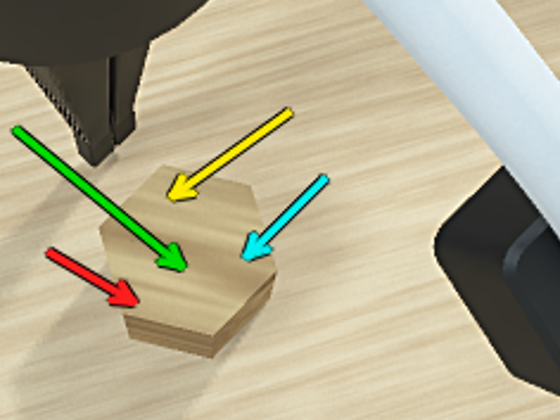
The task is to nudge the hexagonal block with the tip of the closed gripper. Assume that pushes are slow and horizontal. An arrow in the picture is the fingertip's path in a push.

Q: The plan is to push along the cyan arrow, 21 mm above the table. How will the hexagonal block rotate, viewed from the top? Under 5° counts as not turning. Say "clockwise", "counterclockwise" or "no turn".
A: clockwise
